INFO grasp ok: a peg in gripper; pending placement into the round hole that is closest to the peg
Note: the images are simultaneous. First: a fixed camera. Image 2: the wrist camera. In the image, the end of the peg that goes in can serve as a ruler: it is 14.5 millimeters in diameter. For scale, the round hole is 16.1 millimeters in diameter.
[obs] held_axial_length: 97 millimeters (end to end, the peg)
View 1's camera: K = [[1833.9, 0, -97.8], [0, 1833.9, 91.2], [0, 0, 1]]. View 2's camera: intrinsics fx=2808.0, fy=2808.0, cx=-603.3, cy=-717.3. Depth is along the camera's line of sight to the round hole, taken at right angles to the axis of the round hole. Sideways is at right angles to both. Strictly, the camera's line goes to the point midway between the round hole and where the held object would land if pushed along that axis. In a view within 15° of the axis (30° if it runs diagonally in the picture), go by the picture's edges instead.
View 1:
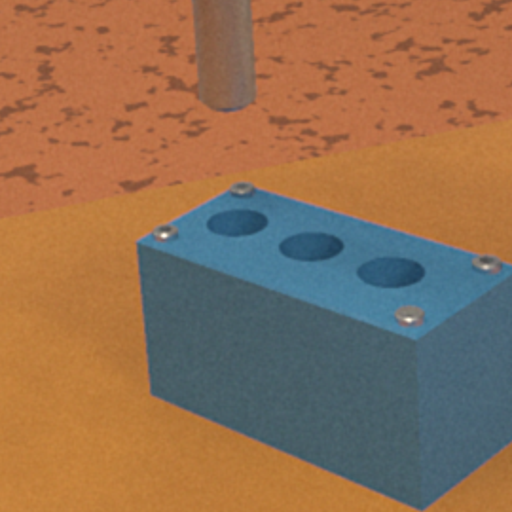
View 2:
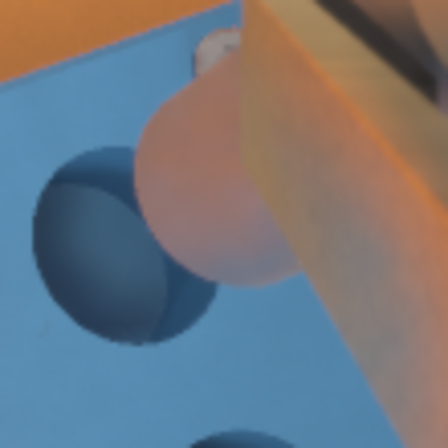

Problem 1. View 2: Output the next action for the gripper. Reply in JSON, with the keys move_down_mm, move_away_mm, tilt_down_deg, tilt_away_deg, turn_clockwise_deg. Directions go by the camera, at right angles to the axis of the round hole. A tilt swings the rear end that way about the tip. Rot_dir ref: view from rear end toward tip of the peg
{"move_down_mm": -0.3, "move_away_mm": 0.5, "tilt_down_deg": 0, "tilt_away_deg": 0, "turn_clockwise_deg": 0}
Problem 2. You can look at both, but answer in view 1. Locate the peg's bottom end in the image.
(228, 104)
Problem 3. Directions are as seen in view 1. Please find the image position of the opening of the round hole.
(237, 222)
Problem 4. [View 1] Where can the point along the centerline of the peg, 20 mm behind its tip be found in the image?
(223, 30)
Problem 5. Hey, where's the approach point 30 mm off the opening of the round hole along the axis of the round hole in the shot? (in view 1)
(229, 117)
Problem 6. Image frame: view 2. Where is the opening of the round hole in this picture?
(127, 244)
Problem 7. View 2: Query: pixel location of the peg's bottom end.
(226, 187)
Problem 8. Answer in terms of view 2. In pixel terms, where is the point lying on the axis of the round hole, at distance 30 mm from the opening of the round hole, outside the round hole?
(217, 188)
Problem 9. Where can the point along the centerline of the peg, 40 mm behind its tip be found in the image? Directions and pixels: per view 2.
(396, 85)
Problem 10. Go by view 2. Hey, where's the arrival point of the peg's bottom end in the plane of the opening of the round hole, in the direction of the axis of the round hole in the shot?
(124, 250)
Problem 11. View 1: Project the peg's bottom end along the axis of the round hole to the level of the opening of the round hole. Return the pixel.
(237, 223)
